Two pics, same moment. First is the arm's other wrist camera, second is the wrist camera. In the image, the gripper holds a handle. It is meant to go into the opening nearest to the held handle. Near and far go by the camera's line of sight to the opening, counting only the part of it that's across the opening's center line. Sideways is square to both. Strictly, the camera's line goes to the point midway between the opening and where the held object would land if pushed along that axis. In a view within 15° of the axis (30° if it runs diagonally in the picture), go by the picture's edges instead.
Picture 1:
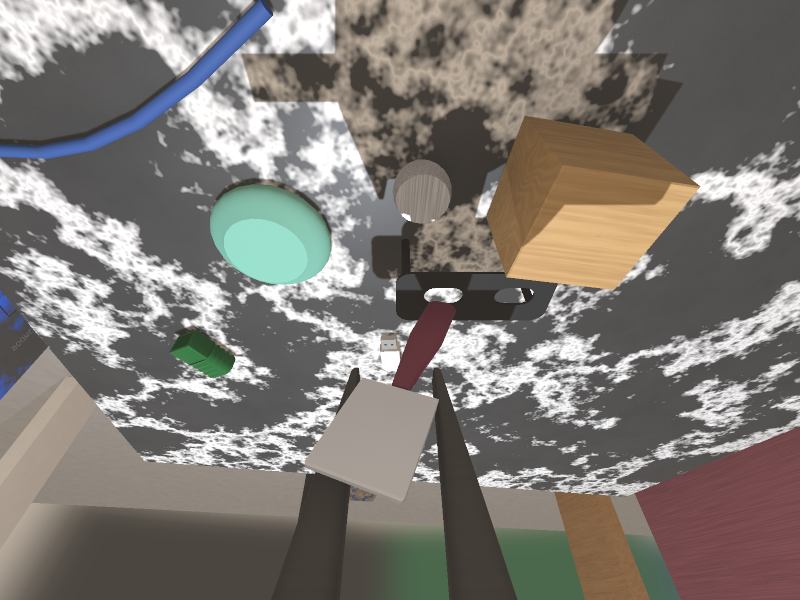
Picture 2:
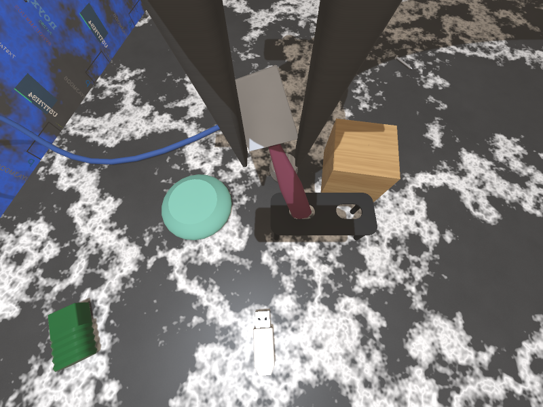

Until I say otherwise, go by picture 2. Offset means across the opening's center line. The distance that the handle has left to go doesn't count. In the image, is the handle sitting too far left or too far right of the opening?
Right
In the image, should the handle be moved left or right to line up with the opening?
Left
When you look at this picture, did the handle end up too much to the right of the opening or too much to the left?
right
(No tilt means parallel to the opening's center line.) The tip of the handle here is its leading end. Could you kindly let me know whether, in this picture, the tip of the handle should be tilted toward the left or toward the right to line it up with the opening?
The tip should be tilted toward the left.
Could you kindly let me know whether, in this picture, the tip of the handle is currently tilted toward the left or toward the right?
The tip is tilted toward the right.
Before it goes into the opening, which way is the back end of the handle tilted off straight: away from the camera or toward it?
The back end is tilted 10° away from the camera.
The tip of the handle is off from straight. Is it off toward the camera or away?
toward
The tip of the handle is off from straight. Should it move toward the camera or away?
away
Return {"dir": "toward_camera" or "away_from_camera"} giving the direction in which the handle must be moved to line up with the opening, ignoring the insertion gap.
{"dir": "away_from_camera"}
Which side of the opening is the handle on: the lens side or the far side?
the lens side
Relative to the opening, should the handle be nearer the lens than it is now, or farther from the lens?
Farther
